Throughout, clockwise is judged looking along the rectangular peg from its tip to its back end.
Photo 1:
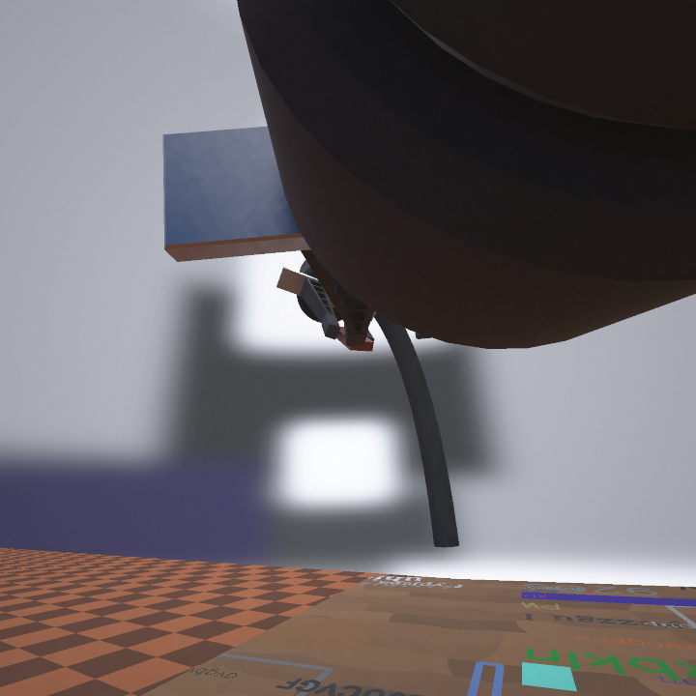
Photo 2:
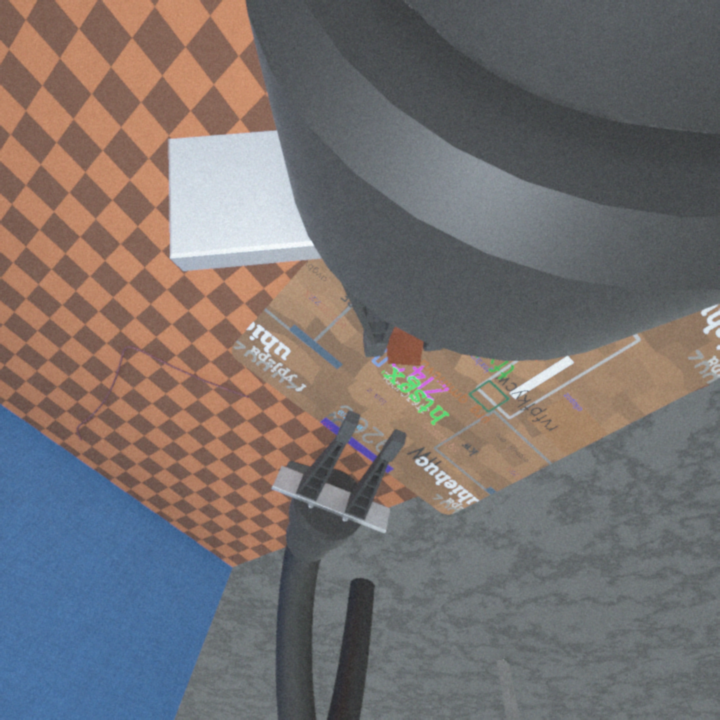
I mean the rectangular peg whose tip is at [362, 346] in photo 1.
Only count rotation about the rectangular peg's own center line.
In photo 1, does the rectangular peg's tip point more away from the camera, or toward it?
toward
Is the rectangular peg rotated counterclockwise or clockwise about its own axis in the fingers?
counterclockwise
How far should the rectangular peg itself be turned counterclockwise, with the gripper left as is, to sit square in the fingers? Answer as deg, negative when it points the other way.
-13
